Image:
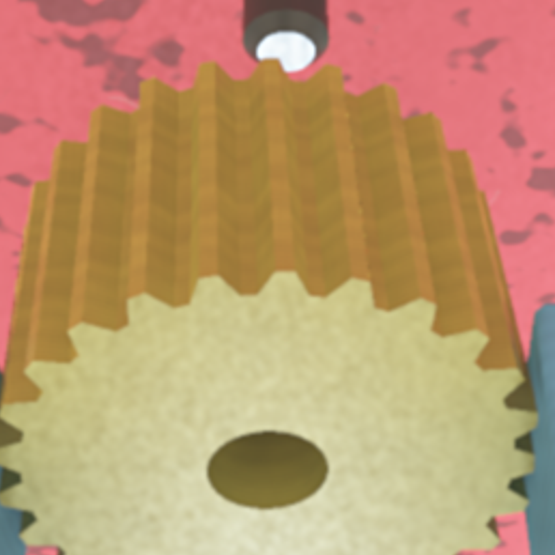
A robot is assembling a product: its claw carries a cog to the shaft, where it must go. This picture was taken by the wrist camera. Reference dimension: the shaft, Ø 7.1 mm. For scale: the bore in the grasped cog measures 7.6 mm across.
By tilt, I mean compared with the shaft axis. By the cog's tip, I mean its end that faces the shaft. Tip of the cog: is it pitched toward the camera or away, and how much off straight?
Away, 11.5°

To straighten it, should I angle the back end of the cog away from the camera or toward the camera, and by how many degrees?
Away from the camera, 11.5 degrees

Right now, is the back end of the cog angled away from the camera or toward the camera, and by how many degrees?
Toward the camera, 11.5 degrees

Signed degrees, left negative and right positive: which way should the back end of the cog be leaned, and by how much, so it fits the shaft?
-1.9°

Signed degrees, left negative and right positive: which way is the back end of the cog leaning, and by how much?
+1.9°

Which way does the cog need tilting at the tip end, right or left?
Right

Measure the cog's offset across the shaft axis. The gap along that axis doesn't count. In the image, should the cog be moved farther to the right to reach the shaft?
Yes

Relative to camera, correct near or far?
Near

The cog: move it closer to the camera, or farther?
Closer

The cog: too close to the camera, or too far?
Too far
